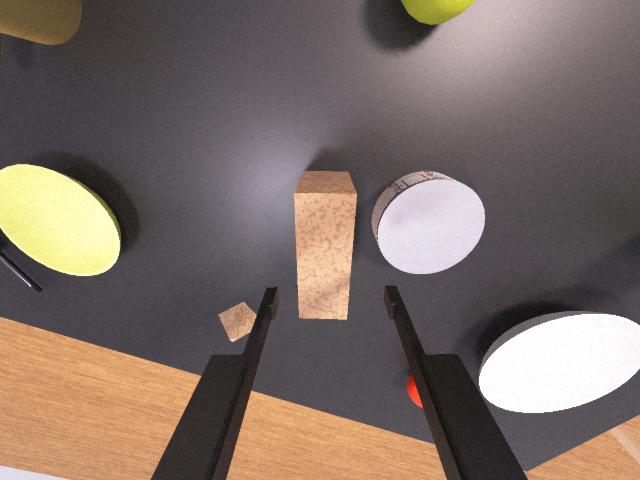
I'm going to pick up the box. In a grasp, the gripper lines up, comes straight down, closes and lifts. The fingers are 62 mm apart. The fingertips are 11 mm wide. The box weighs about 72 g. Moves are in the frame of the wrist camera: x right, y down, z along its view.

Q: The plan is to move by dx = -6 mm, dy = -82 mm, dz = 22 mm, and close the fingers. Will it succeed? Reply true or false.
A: false

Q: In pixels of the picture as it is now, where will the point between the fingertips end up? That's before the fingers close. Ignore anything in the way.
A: (320, 165)

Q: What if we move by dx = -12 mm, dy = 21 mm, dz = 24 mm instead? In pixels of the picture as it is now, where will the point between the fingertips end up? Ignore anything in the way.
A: (312, 316)

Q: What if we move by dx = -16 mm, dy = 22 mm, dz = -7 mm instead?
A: (302, 334)

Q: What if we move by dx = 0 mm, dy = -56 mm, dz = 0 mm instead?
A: (331, 198)

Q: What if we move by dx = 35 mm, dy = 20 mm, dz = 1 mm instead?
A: (390, 326)
